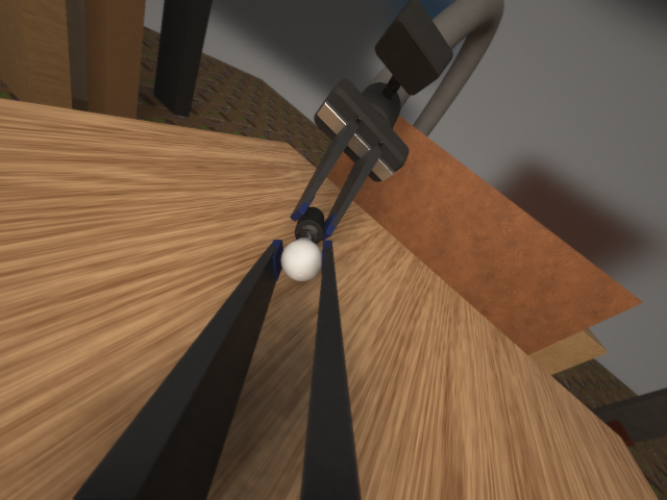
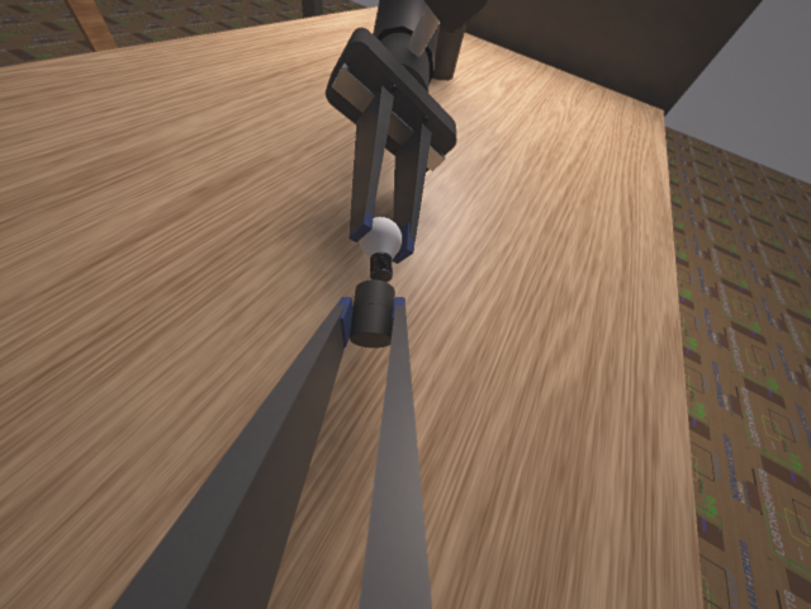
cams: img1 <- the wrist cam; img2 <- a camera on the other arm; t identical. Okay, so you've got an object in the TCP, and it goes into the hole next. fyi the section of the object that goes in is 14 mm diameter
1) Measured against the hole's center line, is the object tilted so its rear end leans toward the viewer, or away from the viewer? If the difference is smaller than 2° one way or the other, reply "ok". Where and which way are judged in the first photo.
Away
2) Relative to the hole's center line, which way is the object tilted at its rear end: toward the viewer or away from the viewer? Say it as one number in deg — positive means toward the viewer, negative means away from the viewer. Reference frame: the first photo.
-5
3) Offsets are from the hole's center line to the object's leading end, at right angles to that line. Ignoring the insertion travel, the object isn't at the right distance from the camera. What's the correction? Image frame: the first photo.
Move it farther from the camera.
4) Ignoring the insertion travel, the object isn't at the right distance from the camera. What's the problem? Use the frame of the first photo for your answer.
It's too close to the camera.
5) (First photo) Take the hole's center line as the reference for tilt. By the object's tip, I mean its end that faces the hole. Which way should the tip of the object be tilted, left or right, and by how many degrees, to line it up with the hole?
Right, 3 degrees
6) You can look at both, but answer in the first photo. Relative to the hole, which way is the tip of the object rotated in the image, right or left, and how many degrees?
Left, 3 degrees
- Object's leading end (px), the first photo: (305, 235)
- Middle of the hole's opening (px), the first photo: (308, 233)
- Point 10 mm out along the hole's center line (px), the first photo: (307, 239)
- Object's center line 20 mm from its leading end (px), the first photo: (303, 250)
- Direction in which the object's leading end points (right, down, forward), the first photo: [-0.03, -0.59, 0.81]
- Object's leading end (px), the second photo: (381, 277)
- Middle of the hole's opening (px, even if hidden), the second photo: (375, 290)
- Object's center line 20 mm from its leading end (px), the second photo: (380, 251)
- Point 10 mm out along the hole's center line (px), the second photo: (376, 276)
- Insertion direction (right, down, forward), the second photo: [-0.01, 0.88, -0.47]
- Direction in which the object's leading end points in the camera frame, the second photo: [0.06, 0.85, -0.52]
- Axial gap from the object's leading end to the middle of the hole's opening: 8.5 mm
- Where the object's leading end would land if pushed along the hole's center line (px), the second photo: (380, 289)
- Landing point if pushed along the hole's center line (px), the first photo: (306, 230)
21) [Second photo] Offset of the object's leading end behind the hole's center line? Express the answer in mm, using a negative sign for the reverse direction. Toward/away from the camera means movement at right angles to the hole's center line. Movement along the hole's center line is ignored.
-1.4
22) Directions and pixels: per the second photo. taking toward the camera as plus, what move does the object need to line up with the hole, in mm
-1.4 mm
